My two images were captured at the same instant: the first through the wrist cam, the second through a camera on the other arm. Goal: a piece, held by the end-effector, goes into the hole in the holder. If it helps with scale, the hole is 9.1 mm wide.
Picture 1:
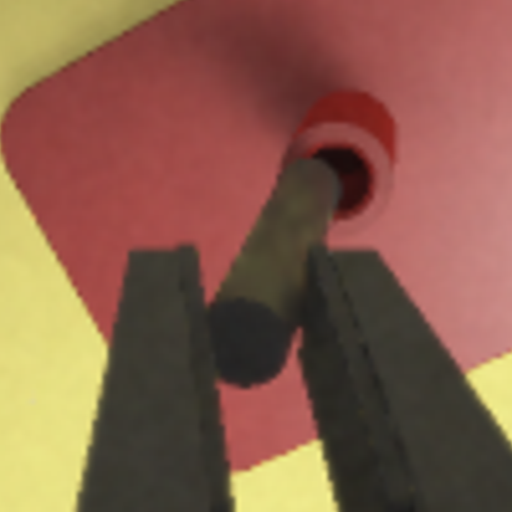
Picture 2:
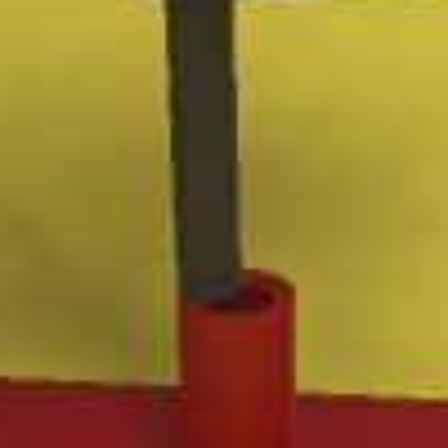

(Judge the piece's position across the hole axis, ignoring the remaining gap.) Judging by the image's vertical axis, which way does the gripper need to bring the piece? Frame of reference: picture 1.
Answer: Up
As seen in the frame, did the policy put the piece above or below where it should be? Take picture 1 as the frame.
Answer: Below
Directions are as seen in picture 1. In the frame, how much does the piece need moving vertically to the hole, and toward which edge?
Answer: 1.2 mm, toward the top edge
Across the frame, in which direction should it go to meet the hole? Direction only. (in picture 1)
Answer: right
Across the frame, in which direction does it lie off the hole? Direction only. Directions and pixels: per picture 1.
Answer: left
